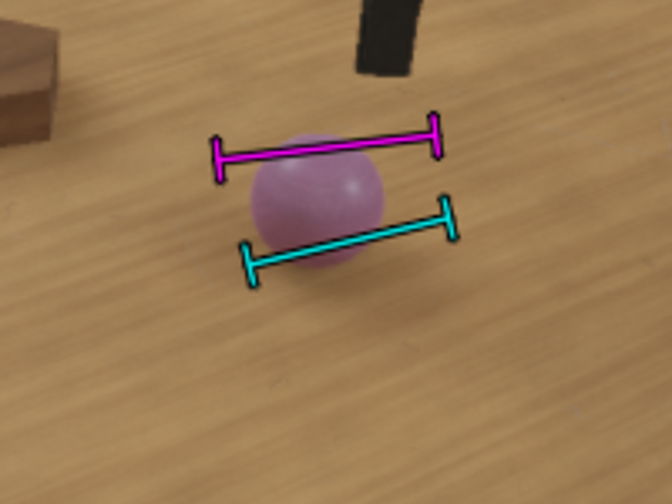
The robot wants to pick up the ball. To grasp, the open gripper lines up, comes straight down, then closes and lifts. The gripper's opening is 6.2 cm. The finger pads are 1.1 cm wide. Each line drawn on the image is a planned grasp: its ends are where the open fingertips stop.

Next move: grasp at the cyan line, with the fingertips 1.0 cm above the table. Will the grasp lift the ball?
Yes
